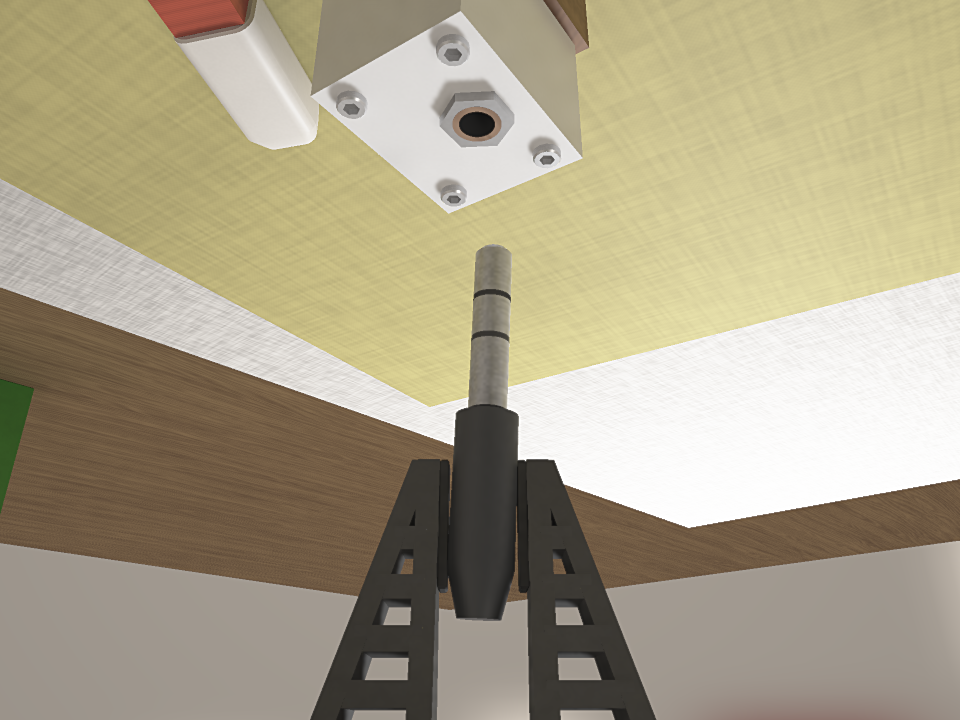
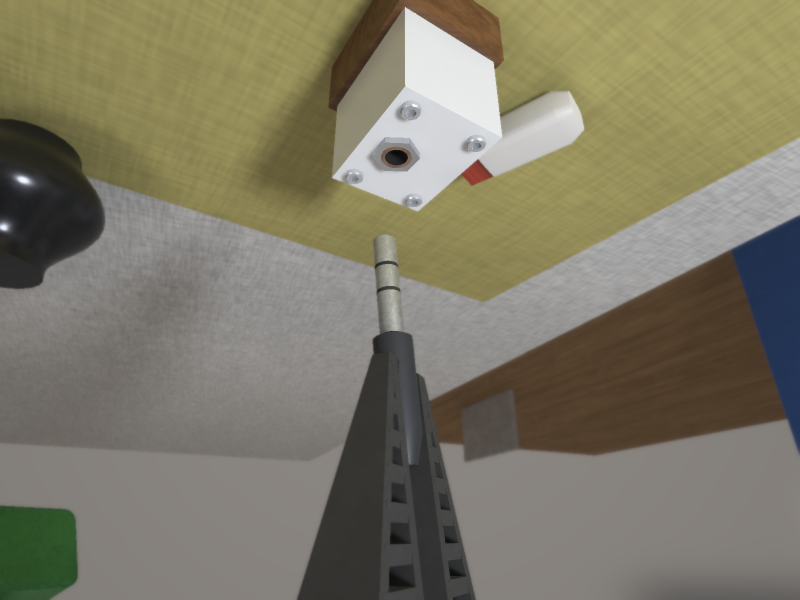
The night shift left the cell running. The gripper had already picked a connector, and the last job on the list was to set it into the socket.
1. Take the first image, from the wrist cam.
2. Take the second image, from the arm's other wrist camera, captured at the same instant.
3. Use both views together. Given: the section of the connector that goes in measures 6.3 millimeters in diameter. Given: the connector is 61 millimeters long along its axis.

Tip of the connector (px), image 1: [494, 250]
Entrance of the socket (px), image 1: [477, 124]
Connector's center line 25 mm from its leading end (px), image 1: [488, 386]
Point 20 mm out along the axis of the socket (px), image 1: [476, 209]
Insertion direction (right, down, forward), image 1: [0.00, -0.90, 0.43]
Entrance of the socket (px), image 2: [396, 157]
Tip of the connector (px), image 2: [383, 238]
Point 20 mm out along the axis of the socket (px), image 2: [396, 211]
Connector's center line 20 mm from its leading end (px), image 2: [389, 303]
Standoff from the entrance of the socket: 31 mm
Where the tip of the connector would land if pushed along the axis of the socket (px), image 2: [385, 153]
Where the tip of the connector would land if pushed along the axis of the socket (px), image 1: [493, 115]

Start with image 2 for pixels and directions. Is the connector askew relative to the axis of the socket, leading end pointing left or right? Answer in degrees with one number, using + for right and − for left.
-5.0

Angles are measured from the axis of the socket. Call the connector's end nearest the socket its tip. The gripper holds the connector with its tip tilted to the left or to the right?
The tip is tilted to the left.

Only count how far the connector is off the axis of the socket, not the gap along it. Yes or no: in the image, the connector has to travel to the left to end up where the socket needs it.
No

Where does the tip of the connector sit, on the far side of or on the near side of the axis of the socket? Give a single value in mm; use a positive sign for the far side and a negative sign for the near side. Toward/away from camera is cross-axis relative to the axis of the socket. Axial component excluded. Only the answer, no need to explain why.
-2

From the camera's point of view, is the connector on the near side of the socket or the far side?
The near side.

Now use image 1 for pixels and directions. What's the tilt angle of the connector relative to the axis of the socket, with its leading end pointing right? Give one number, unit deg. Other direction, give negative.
2.4

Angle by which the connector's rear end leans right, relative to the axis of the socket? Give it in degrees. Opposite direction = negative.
-2.4
